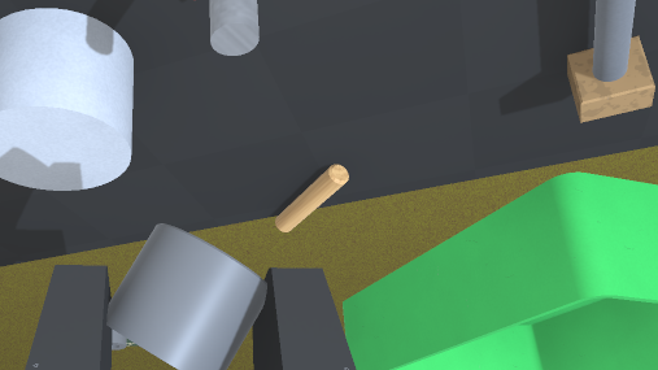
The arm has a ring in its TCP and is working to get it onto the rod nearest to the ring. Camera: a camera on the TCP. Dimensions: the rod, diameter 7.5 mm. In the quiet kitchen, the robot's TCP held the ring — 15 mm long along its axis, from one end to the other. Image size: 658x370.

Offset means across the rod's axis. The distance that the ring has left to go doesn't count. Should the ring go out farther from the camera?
Yes
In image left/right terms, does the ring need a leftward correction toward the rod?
No
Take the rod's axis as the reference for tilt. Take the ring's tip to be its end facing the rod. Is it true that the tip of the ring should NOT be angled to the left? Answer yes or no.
no
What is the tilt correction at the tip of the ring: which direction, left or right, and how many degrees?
Left, 32°
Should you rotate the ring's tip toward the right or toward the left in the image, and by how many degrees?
Toward the left, 32°
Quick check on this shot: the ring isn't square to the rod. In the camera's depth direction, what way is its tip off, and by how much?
Toward the camera, 12°
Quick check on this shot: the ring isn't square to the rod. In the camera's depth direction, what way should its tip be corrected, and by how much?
Away from the camera, 12°
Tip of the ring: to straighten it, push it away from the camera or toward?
Away
